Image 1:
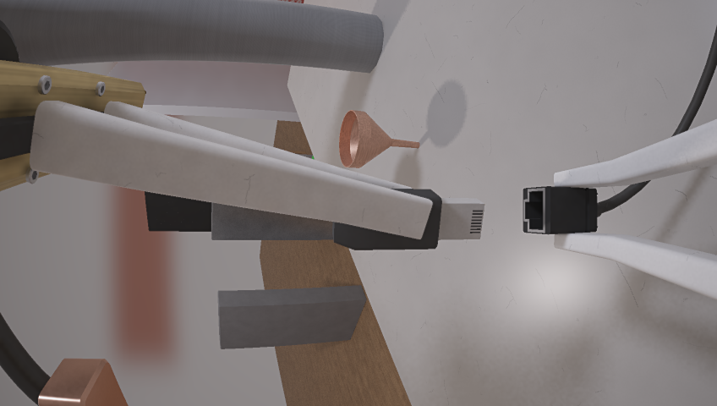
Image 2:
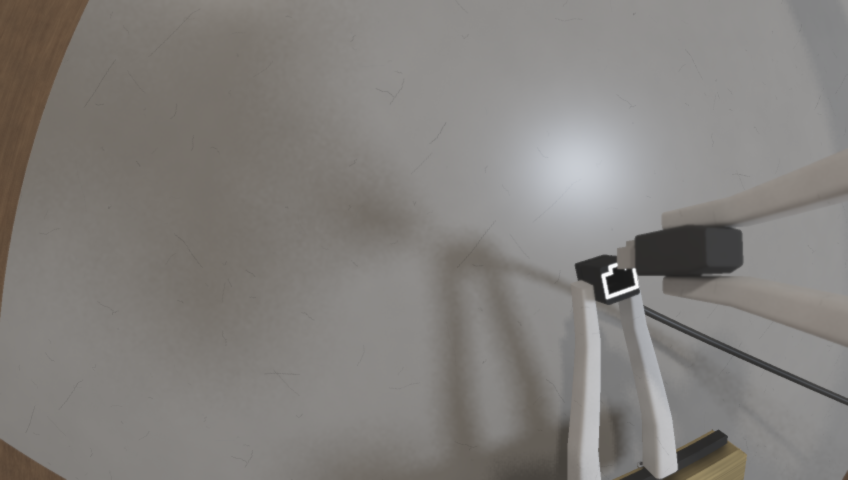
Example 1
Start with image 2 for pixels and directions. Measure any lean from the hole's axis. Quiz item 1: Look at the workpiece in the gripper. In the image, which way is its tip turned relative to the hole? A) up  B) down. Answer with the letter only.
B

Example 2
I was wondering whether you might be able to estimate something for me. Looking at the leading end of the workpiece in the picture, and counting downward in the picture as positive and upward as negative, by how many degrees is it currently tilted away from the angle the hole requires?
+6.3°

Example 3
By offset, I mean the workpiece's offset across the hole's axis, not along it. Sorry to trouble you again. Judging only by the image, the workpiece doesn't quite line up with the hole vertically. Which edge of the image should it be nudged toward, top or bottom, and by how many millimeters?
Bottom, 8.1 mm

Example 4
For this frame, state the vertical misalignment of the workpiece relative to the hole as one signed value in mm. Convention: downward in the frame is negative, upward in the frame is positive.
+8.1 mm

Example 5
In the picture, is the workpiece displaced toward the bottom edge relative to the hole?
No

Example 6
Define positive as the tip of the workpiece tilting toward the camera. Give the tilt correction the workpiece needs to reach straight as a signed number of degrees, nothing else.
2.5

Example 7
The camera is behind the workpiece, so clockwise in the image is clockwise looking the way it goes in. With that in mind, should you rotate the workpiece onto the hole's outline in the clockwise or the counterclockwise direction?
Rotate it in the counterclockwise direction.

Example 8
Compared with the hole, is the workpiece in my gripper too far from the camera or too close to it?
It's too close to the camera.
